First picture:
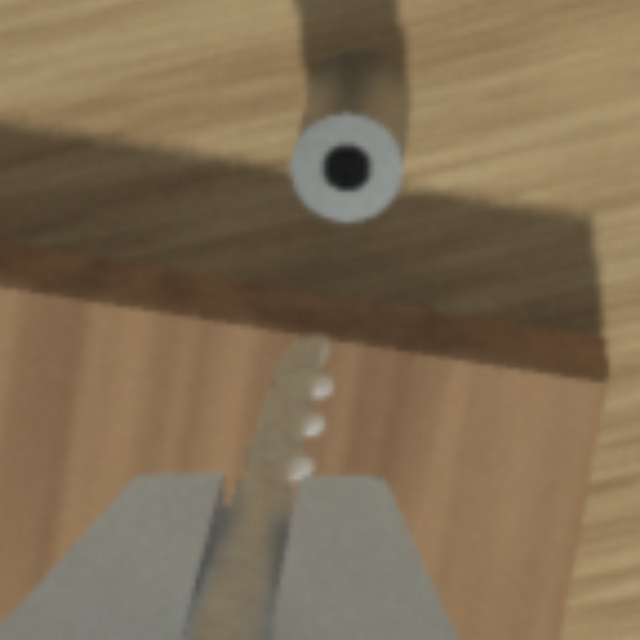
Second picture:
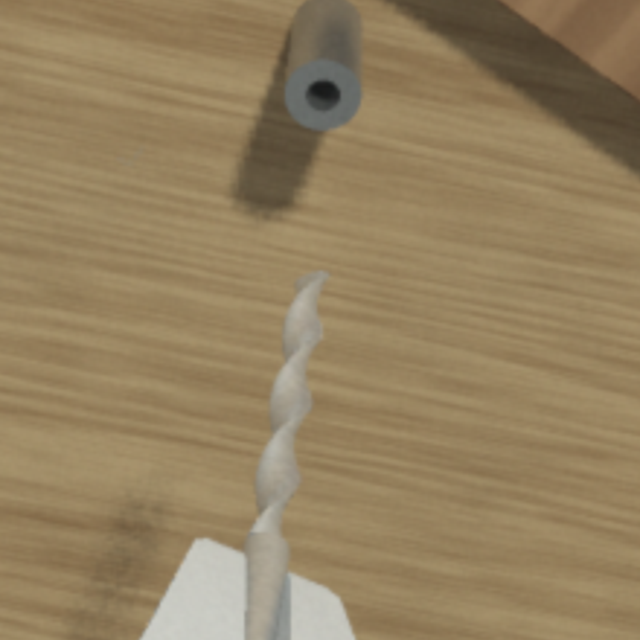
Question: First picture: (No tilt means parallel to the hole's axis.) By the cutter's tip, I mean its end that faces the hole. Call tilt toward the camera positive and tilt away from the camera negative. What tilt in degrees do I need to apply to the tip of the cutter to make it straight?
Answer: +8.6°

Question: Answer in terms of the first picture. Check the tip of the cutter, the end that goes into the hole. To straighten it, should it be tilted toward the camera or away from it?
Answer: Toward the camera
